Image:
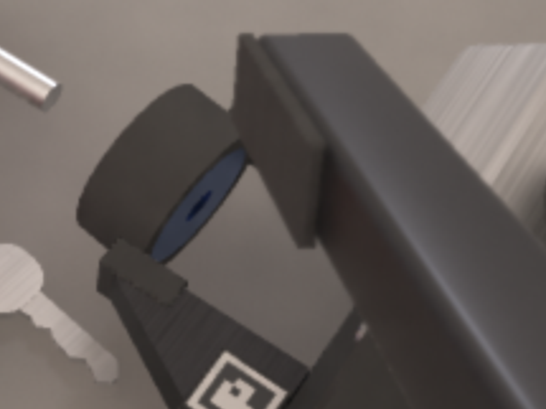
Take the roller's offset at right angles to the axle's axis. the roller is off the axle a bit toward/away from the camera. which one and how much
away, 2.8 mm
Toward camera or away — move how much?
2.8 mm toward the camera.
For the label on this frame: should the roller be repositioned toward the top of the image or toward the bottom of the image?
Top
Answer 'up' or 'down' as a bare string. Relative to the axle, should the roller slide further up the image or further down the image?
up
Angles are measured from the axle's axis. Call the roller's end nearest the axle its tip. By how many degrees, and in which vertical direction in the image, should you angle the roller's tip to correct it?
7° down
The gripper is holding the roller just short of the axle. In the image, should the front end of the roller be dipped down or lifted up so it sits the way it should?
down
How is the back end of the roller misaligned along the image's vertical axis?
Tilted down
